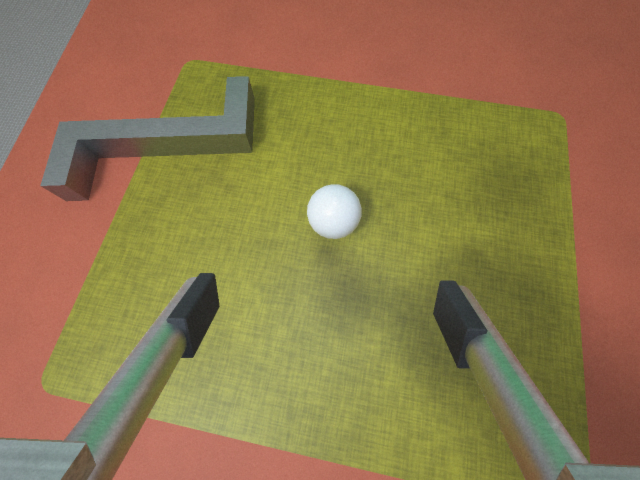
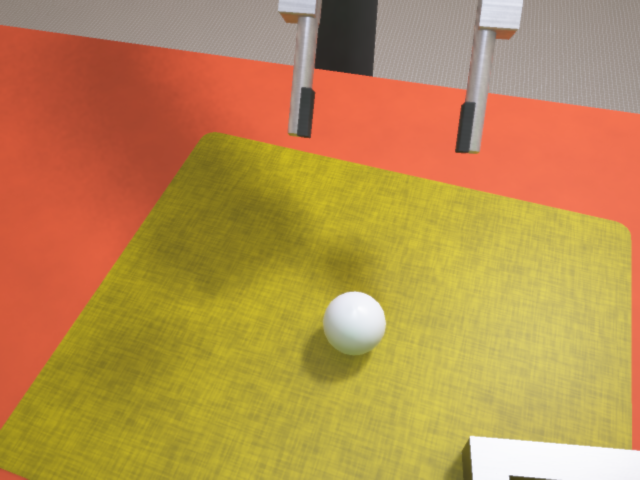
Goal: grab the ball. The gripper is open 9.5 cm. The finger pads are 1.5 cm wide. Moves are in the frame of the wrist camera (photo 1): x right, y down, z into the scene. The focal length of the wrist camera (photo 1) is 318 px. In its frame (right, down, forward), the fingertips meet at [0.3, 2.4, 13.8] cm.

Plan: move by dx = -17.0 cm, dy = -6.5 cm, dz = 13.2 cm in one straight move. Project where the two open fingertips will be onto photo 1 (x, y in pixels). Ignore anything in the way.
[68, 189] and [178, 192]

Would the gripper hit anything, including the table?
Yes
